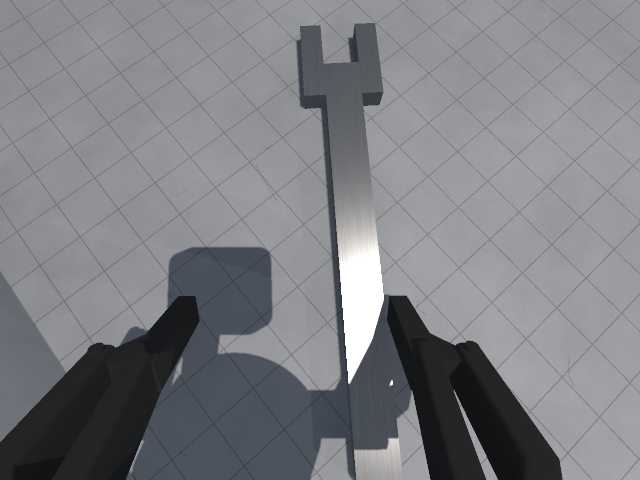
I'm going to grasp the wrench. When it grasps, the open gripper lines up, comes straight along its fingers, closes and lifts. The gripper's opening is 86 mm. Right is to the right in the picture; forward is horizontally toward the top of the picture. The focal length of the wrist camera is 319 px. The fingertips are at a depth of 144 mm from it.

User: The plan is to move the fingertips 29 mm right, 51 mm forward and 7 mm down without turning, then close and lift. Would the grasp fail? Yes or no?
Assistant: No
